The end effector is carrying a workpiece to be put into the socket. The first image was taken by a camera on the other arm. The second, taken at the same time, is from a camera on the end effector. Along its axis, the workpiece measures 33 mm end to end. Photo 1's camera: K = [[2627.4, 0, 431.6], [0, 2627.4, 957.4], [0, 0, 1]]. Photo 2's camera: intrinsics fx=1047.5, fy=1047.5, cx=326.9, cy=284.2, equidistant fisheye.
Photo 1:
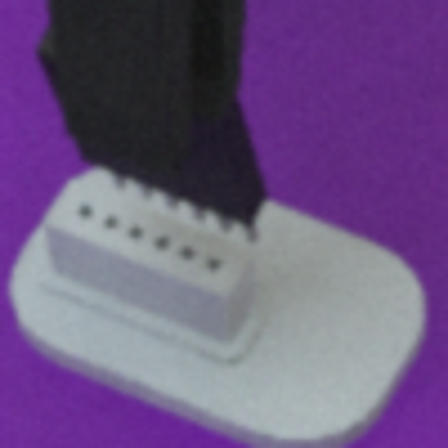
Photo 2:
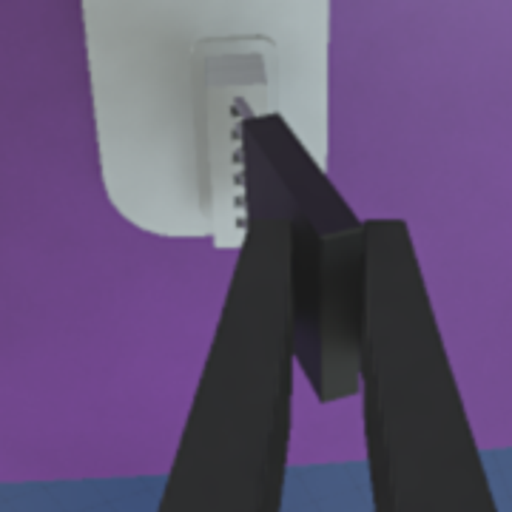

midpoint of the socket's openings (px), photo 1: (149, 236)
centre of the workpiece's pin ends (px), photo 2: (241, 162)
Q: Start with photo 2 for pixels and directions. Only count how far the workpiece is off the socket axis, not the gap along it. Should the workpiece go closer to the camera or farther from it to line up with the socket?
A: Farther
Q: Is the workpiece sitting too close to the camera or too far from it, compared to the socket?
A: Too close
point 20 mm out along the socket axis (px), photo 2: (247, 260)
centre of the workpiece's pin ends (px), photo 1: (187, 212)
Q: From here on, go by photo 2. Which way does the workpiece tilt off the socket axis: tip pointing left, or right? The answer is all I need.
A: left
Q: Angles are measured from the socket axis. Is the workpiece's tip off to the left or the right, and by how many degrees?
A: The left, 15.2°
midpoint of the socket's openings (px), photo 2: (239, 169)
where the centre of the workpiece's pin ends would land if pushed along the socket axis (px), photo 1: (191, 254)
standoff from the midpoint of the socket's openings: 7.5 mm
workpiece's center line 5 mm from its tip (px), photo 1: (180, 192)
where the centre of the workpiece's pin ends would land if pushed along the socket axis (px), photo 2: (238, 132)
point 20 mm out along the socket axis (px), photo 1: (136, 120)
